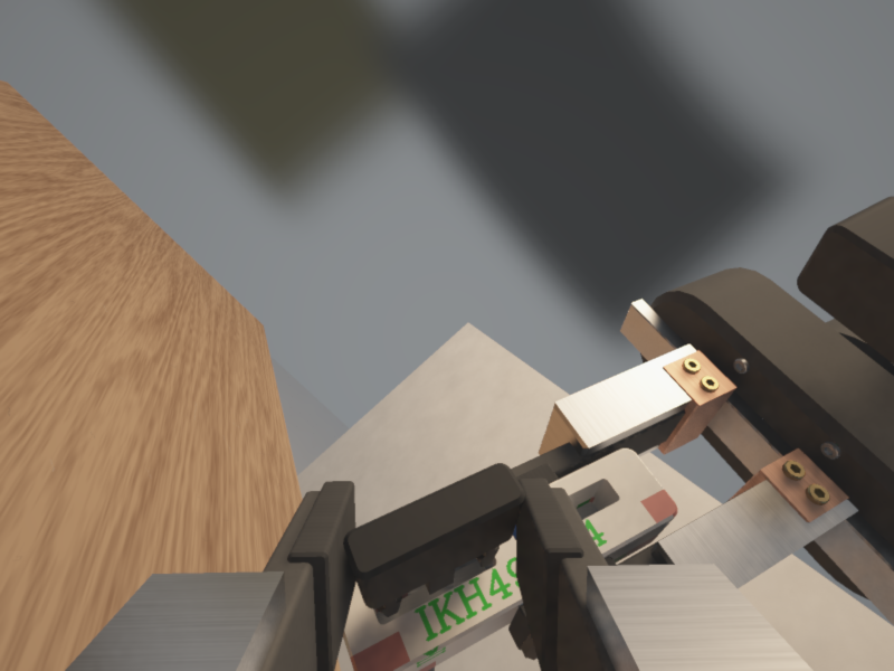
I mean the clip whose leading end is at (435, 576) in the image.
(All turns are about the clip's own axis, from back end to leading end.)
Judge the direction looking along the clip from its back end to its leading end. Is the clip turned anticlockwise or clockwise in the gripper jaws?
Anticlockwise
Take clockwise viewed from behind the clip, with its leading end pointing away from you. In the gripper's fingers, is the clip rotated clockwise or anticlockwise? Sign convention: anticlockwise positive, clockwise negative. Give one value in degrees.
25.2
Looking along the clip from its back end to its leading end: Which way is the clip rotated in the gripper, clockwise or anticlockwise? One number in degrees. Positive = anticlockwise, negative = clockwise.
25.2
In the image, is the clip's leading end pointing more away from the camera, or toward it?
Away
